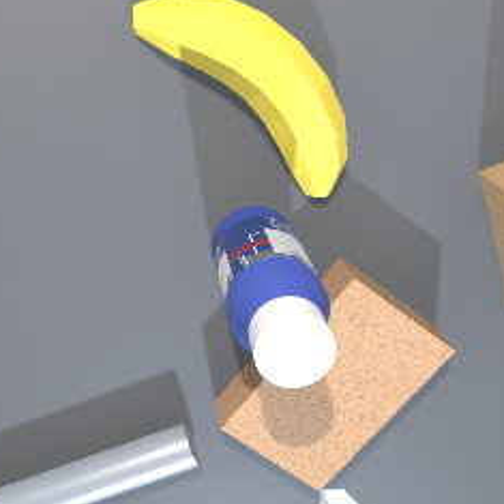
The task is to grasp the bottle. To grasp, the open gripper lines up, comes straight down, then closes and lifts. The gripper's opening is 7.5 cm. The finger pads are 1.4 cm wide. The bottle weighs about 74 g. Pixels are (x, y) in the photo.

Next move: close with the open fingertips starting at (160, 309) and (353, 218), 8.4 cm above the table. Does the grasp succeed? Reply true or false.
false
